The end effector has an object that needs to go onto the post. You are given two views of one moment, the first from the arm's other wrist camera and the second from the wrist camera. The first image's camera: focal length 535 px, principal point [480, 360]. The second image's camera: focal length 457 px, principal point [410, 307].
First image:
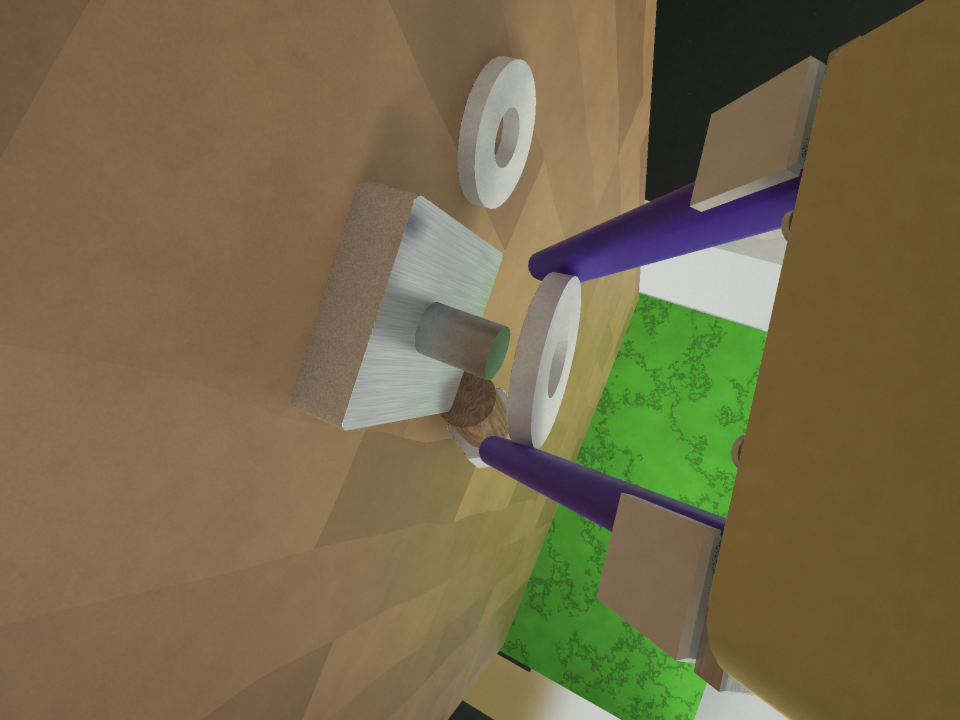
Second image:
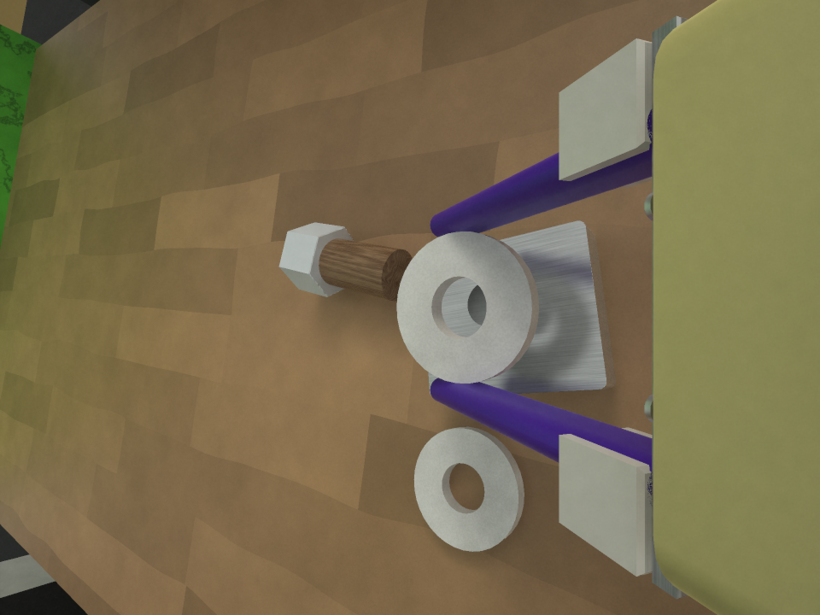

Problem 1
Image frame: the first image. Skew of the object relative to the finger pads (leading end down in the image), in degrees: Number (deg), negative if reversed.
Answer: 0
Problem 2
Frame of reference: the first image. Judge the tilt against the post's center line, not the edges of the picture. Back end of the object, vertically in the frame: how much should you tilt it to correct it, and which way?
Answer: 7°, down
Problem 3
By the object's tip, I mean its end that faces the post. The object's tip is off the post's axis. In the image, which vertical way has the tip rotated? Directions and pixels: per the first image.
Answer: Down
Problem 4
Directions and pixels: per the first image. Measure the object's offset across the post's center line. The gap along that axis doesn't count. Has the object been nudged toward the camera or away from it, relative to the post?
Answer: Away from it
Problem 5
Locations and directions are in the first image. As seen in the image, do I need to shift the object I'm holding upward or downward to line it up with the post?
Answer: downward
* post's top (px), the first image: [498, 353]
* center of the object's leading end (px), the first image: [535, 358]
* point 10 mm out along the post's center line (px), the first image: [525, 363]
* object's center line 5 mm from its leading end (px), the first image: [550, 361]
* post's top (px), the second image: [488, 303]
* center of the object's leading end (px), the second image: [467, 307]
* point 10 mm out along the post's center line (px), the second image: [477, 300]
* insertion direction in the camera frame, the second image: [0.56, 0.12, 0.82]
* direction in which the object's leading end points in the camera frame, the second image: [0.57, 0.00, 0.82]
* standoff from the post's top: 12 mm
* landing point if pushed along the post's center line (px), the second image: [480, 311]
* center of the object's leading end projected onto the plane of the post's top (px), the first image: [503, 346]
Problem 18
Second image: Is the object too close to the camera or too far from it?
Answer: Too far
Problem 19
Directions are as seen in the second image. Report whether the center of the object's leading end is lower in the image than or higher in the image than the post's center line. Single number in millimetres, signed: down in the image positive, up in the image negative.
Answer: 4
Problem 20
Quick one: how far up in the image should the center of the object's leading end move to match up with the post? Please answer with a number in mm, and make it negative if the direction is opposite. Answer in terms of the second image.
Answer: 4
